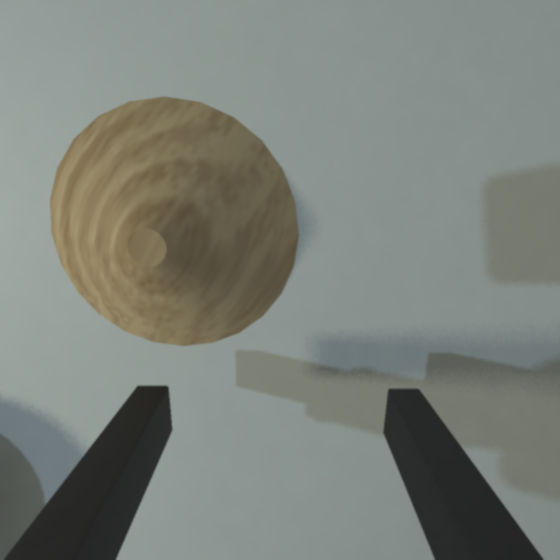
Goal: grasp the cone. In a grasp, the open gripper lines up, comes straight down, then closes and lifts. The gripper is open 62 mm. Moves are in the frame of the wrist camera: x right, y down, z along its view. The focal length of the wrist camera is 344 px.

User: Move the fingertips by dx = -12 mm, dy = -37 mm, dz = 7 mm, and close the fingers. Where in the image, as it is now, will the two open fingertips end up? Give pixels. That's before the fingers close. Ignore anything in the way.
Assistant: [140, 282] and [340, 284]

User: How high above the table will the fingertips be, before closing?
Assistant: 16 mm

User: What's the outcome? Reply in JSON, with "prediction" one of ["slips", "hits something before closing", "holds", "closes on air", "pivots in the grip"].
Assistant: {"prediction": "hits something before closing"}
